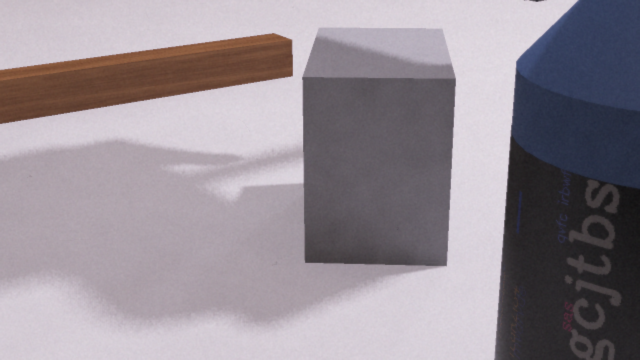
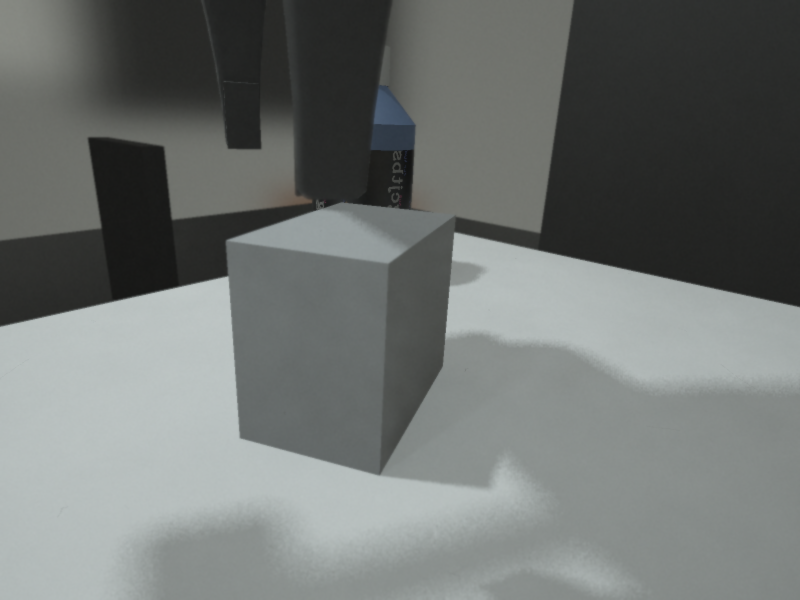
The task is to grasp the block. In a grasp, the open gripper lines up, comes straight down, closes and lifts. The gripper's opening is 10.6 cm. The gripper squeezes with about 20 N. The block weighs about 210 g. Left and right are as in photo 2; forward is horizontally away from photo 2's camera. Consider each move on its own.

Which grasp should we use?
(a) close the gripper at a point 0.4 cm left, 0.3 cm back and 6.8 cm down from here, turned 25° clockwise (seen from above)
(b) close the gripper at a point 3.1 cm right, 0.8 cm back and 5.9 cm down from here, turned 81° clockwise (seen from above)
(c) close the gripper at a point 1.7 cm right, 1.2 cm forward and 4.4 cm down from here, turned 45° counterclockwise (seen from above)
(c)

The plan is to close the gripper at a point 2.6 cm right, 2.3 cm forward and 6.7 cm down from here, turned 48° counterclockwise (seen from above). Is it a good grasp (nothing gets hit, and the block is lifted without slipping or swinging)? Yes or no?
Yes

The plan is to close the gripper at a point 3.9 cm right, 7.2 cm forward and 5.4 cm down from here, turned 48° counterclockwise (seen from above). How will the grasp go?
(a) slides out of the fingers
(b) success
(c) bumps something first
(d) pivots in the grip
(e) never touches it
e

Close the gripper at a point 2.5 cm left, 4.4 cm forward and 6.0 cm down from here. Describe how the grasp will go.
A finger hits the block on the way in.

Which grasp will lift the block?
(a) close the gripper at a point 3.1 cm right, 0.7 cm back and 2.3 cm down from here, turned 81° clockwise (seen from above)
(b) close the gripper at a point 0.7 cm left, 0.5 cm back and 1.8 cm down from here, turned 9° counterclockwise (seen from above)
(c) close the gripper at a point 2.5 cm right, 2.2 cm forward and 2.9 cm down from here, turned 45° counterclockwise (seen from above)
(c)

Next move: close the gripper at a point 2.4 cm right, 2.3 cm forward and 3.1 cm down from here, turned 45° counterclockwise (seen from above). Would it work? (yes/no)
yes

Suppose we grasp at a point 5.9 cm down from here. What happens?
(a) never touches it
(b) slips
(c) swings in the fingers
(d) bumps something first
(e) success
b

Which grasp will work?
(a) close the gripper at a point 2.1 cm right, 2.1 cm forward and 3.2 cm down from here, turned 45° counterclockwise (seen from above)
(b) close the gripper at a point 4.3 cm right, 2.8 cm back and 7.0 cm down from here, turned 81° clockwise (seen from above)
(a)

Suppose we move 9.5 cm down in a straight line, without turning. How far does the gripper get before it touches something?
About 8.6 cm
